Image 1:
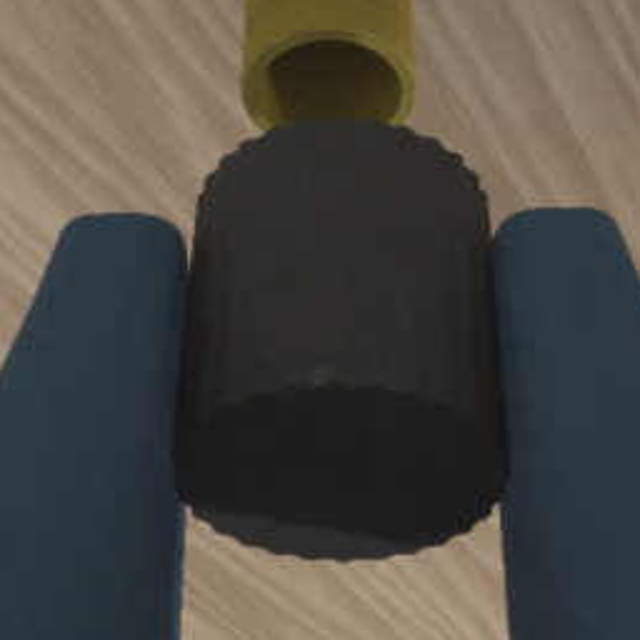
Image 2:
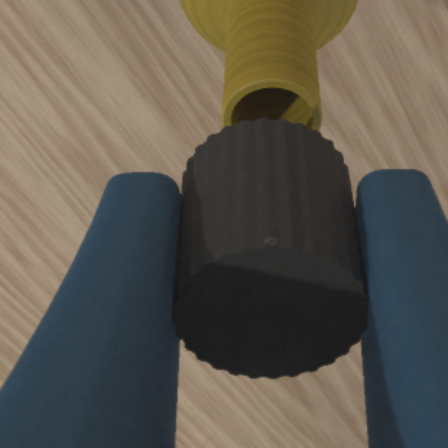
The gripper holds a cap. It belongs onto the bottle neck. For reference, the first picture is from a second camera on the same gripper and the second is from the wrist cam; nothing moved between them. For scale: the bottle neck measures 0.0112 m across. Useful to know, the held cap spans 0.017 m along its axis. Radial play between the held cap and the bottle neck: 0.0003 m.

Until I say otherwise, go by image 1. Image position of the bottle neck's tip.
(329, 94)
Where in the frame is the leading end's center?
(342, 218)
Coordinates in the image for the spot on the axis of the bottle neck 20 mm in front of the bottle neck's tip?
(331, 353)
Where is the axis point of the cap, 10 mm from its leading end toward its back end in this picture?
(341, 362)
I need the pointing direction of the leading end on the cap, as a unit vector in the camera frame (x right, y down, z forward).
[0.01, -0.71, 0.71]
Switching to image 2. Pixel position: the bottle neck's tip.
(272, 120)
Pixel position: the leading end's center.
(266, 185)
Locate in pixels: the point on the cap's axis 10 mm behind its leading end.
(268, 257)
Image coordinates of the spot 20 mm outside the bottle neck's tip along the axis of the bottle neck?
(274, 255)
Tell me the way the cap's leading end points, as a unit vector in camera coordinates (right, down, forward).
[-0.03, -0.58, 0.81]
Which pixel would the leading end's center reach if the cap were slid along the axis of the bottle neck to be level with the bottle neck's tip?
(265, 121)
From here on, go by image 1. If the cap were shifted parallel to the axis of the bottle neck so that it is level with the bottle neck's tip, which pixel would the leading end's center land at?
(341, 93)
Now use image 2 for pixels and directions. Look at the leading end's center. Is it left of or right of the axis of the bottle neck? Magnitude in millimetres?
0.7 mm left
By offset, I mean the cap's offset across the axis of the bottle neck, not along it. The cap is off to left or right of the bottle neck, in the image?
Left
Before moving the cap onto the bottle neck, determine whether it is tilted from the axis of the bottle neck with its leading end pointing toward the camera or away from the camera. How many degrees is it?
1° away
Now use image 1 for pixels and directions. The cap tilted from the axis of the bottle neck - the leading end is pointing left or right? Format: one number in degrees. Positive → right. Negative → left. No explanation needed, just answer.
+1
